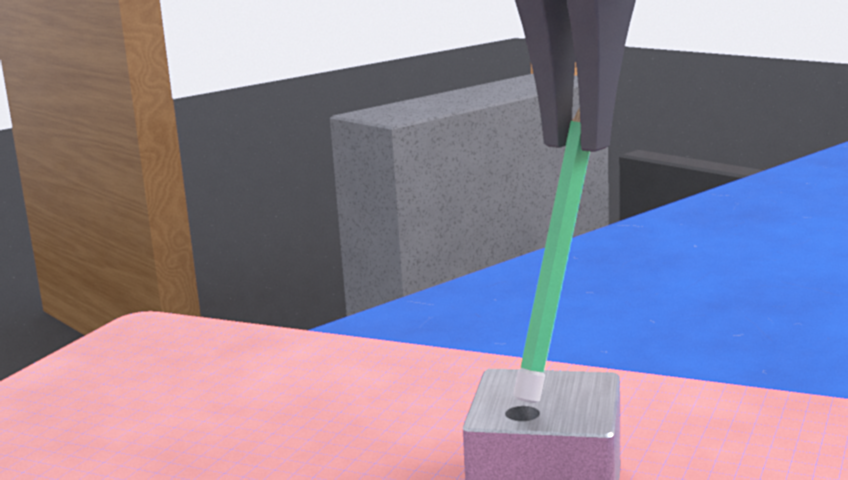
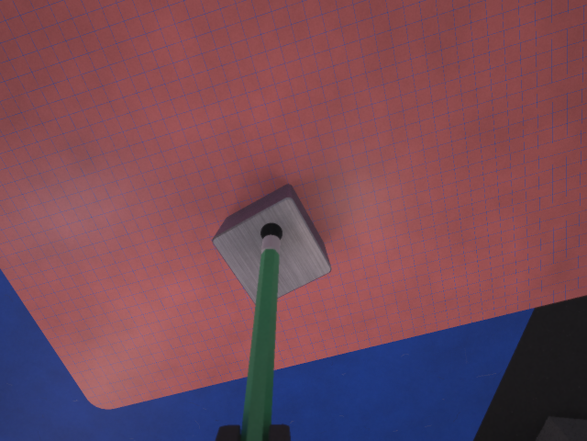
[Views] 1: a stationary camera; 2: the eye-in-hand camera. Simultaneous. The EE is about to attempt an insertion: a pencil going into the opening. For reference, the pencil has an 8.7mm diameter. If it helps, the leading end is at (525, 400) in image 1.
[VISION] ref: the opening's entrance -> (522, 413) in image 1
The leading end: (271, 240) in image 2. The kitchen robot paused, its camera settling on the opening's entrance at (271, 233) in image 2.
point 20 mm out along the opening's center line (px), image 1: (520, 355)
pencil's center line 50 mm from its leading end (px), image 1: (557, 247)
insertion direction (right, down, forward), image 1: [0.06, 0.95, 0.30]
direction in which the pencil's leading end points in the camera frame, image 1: [-0.20, 0.98, 0.02]
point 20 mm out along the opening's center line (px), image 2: (269, 248)
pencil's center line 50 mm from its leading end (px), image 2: (264, 332)
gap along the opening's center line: 3.7 mm
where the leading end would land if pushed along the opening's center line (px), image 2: (271, 237)
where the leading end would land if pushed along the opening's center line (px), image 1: (526, 410)
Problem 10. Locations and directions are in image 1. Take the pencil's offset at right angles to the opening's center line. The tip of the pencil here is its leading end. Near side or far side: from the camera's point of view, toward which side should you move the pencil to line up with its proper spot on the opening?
Near side
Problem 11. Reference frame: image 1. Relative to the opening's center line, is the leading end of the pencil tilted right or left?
left
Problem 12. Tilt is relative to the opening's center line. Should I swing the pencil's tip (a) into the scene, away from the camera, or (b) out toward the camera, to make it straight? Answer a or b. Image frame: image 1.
a
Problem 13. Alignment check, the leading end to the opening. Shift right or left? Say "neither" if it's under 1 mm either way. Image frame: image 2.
neither
